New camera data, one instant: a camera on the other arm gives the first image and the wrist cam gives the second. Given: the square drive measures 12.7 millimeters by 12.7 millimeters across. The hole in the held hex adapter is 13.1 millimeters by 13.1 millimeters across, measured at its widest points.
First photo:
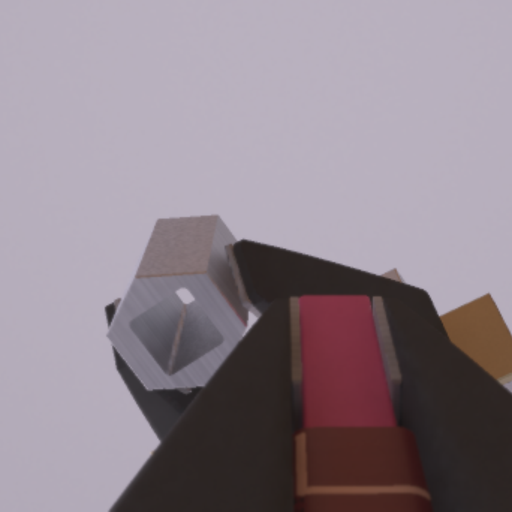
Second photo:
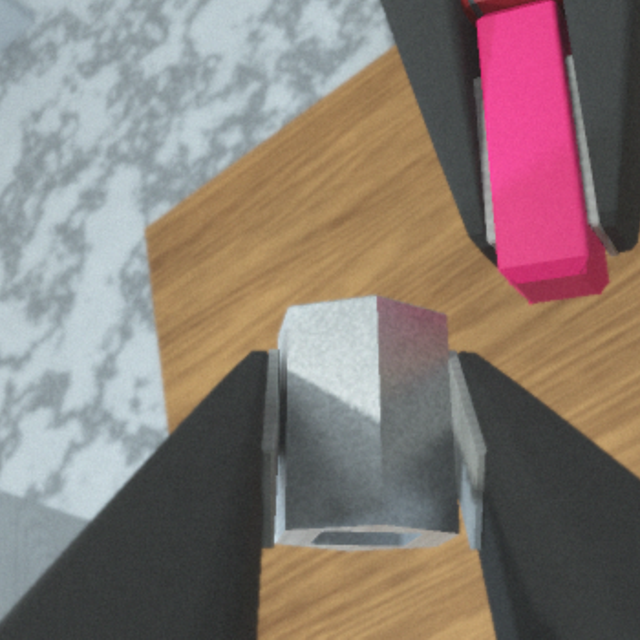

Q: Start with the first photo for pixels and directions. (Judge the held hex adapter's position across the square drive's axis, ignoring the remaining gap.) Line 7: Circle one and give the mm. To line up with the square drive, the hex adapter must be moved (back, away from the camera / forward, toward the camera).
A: Forward, toward the camera, 4.3 mm
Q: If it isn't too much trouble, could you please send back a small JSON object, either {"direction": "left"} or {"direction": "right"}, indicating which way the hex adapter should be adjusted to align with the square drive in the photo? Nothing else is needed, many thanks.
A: {"direction": "right"}
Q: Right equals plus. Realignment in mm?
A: 28.4 mm
